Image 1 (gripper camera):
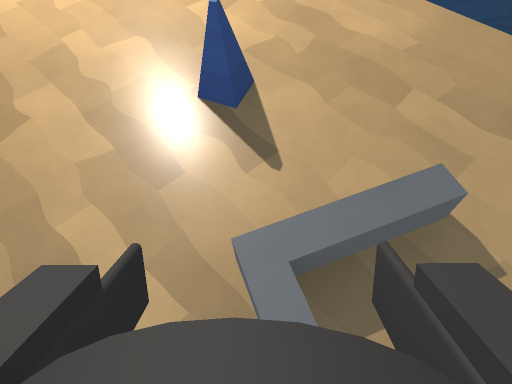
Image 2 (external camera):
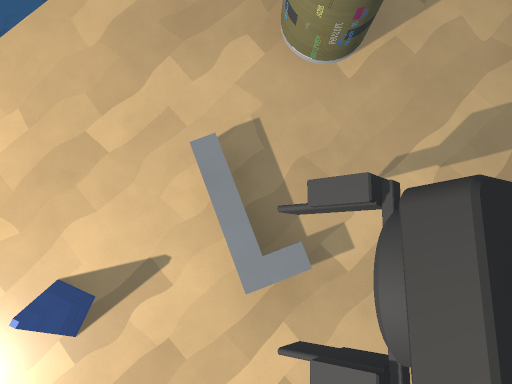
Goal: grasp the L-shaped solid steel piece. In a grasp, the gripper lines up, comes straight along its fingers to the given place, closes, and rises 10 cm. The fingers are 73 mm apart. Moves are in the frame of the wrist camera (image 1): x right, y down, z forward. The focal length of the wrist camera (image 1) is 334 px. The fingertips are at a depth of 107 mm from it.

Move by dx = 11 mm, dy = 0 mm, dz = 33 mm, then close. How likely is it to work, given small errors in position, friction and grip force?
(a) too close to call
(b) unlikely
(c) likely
a

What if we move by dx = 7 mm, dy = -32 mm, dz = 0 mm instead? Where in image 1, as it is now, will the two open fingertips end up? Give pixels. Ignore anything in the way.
(167, 176) and (395, 172)

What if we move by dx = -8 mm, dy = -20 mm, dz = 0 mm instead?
(122, 213) and (350, 210)

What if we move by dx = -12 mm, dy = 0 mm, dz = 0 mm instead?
(107, 274) and (334, 273)
